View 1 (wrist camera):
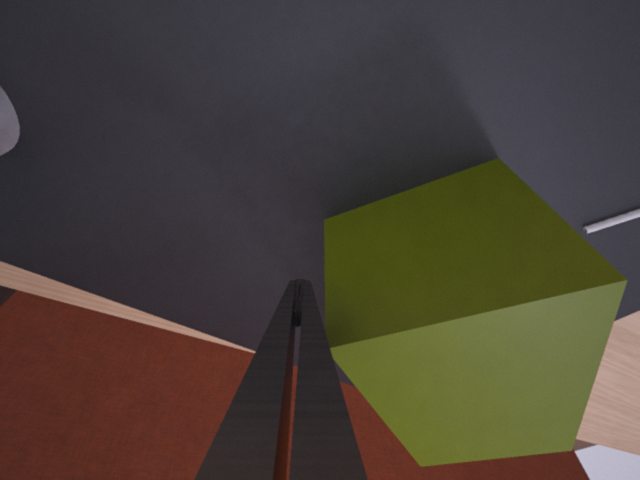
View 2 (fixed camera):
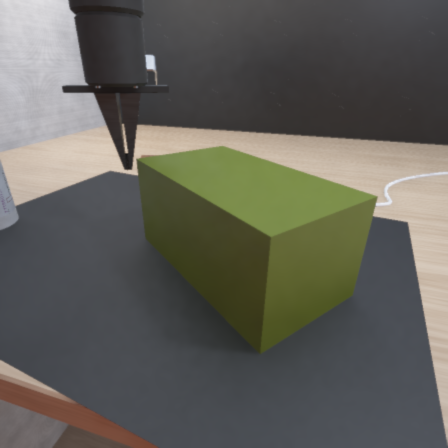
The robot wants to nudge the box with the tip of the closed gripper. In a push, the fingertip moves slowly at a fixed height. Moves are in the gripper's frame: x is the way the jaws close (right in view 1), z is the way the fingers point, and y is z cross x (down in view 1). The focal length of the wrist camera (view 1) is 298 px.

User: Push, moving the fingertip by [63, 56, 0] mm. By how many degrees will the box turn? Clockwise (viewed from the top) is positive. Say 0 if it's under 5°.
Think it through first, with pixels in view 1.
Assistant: The push goes from [300, 286] to [420, 353].
In view 1, it goes mostly right.
The center of mass is at [452, 339]. Projected to the push's height, it's at [469, 383].
The push's line passes through the center of mass.
Pushing right, through the center of mass, slides it with almost no turn.
Answer: 0
